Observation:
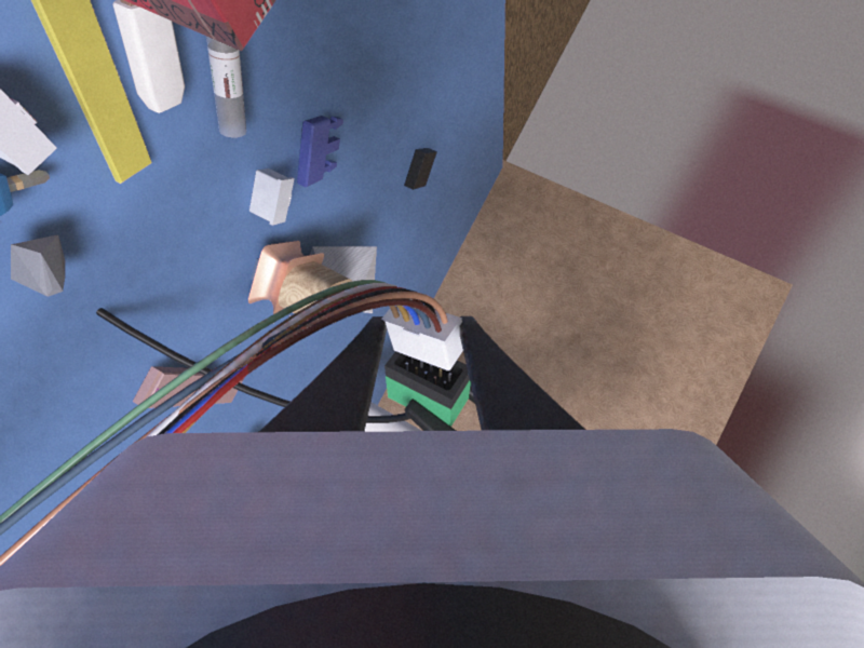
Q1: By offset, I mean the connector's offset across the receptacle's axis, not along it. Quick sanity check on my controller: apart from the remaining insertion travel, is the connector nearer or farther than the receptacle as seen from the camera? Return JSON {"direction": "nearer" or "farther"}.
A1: {"direction": "nearer"}
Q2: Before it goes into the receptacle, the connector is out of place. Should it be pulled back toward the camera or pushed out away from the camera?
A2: Pushed out
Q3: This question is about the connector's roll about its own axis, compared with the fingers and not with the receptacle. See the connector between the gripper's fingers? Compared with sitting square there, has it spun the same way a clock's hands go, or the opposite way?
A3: It has spun the same way as a clock's hands, by 31°.
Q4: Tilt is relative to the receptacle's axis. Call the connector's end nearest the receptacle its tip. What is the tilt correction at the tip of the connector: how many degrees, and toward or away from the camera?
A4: 5° away from the camera
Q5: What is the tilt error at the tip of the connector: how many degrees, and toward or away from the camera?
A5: 5° toward the camera
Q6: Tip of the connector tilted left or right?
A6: Right
